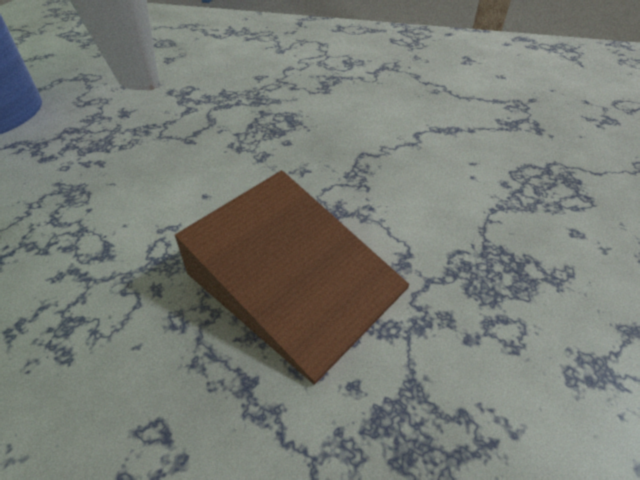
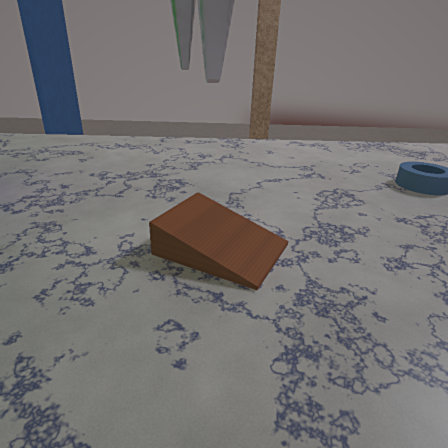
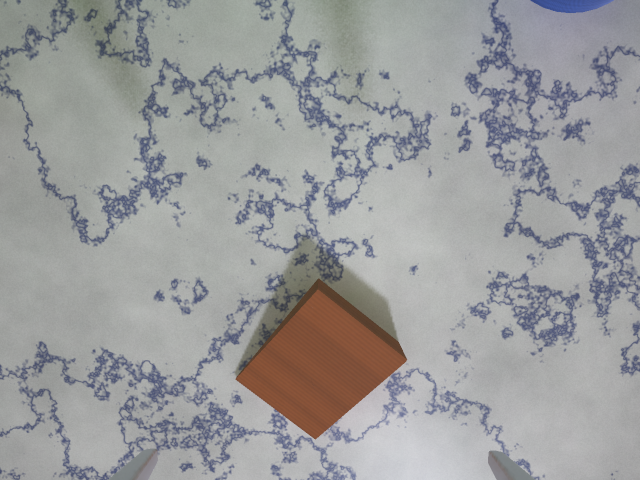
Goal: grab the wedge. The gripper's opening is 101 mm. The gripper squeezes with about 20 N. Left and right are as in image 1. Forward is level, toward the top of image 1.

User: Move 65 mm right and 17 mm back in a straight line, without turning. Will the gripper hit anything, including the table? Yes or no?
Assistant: No
